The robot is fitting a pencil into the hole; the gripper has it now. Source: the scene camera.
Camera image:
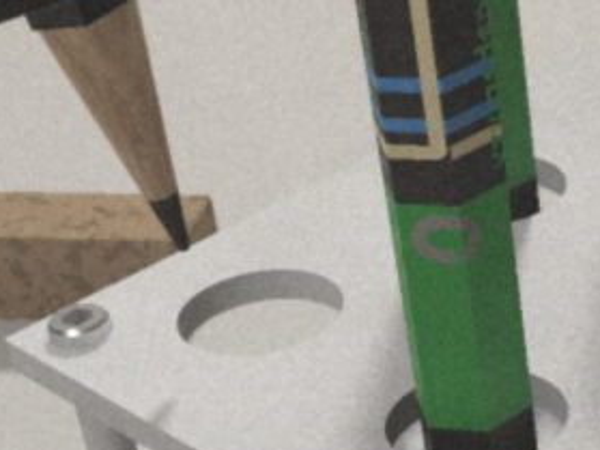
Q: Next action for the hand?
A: Swing the pencil's upper end 9° right, pivoting on its lower end. Shift the pencil 6 mm right and 3 mm away from the camera. Then guide it straight in.
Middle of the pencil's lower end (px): (184, 249)
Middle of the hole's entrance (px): (260, 311)
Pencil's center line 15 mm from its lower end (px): (127, 111)
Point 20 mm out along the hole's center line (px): (222, 126)
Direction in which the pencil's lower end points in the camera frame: [0.22, 0.74, 0.63]
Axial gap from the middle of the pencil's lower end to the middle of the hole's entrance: 10 mm
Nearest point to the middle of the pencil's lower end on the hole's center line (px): (242, 222)
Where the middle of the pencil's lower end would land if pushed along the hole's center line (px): (204, 338)
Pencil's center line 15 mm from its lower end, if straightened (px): (152, 102)
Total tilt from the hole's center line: 9°
